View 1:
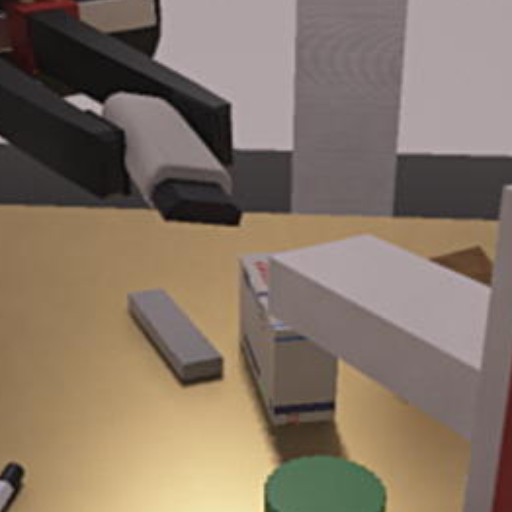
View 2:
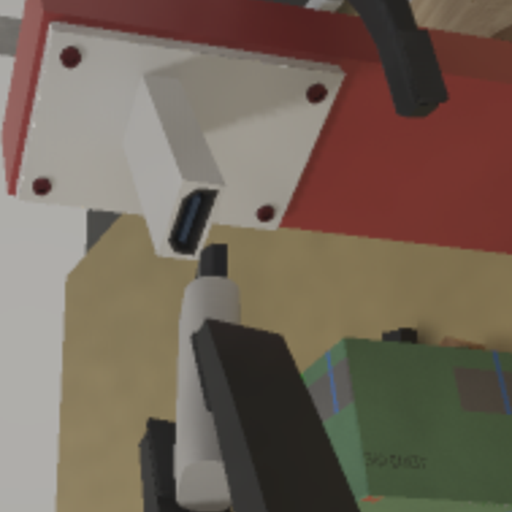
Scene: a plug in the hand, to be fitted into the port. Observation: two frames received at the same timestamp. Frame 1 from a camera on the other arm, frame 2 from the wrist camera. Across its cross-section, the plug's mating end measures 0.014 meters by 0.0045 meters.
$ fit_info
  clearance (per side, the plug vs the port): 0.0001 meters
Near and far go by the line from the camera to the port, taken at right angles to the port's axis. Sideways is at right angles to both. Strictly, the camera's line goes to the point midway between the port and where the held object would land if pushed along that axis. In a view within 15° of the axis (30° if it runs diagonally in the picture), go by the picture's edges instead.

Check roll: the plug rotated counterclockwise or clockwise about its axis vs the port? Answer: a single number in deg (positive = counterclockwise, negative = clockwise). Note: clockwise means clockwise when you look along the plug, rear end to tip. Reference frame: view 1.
11
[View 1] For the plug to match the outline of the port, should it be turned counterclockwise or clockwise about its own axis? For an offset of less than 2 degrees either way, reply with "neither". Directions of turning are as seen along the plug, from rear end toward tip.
clockwise
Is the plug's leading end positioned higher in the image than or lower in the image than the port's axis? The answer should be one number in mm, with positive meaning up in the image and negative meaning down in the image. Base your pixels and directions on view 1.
0
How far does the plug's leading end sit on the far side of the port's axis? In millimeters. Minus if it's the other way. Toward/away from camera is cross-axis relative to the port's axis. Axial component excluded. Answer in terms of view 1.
-7
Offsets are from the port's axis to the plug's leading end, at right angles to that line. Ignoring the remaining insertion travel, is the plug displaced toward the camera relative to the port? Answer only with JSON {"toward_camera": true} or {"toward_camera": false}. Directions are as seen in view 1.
{"toward_camera": true}
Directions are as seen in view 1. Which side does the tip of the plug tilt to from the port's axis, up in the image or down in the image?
down
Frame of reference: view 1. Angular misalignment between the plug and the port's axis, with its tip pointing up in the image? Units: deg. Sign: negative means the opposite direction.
-14
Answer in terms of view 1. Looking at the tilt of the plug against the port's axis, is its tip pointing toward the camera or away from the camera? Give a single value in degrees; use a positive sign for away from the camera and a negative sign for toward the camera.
-4
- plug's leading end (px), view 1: (205, 213)
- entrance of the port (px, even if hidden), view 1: (319, 273)
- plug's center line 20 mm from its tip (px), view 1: (172, 166)
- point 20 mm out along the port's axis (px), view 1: (249, 236)
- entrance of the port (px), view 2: (190, 221)
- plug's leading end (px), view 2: (209, 269)
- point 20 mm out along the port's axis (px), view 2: (212, 280)
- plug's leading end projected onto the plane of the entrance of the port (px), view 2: (181, 196)
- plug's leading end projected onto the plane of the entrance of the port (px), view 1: (288, 256)
